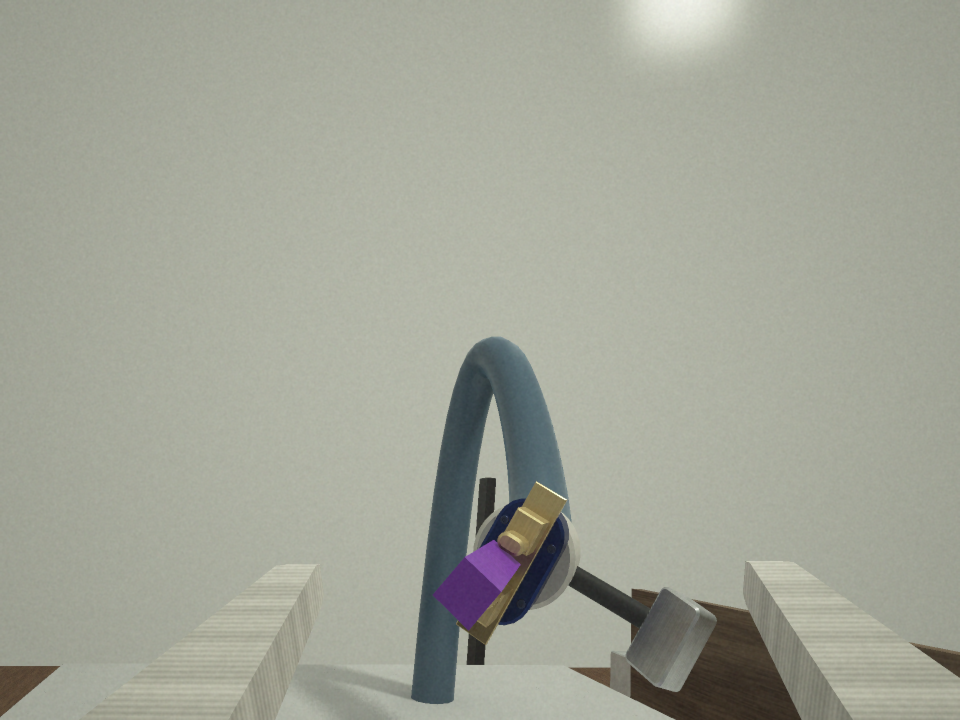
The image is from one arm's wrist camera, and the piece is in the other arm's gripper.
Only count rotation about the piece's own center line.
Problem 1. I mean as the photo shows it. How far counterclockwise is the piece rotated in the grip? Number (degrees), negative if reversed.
-11

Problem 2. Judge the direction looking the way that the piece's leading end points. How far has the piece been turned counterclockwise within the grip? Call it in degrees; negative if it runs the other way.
11

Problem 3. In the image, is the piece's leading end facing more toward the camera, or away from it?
Toward

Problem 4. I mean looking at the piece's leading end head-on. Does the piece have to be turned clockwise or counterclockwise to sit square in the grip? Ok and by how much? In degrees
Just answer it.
11 deg counterclockwise

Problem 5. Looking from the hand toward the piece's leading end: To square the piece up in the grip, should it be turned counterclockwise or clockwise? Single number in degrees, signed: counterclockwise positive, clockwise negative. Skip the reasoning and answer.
-11
